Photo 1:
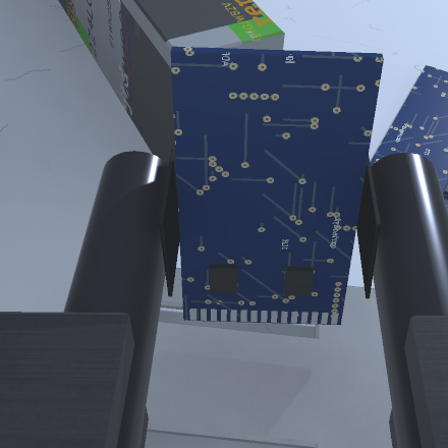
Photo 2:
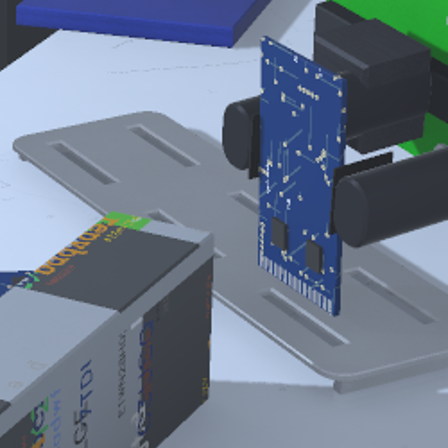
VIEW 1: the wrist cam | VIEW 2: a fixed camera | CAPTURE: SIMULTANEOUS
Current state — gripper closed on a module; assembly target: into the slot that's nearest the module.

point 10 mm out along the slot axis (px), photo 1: [237, 290]
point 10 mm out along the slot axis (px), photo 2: [303, 279]
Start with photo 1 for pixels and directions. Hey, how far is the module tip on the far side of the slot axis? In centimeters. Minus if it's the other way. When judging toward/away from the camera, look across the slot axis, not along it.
-0.23
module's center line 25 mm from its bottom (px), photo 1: [267, 232]
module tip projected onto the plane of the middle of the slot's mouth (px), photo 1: [260, 331]
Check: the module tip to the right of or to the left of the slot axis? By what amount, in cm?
0.55 cm right
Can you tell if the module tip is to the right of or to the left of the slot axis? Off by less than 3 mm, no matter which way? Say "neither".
right
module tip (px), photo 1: [262, 320]
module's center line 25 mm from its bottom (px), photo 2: [300, 201]
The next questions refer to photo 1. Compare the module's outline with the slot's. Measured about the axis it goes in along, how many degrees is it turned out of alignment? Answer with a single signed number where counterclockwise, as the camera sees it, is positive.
+3.3 degrees
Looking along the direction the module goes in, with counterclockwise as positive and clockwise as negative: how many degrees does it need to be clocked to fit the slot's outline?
-3.3°
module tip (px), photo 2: [298, 290]
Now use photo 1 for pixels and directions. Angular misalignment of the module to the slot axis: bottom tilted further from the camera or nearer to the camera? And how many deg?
3.4° nearer
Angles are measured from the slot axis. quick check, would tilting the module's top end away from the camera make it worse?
yes
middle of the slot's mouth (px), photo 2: [301, 316]
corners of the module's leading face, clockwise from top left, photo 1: [184, 314], [340, 318], [340, 325], [183, 321]
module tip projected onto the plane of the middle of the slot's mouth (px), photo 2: [297, 305]
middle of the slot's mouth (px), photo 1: [235, 318]
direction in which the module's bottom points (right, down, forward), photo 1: [-0.03, 0.81, 0.59]
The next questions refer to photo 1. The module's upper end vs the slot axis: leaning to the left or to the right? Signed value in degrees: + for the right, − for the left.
-2.7
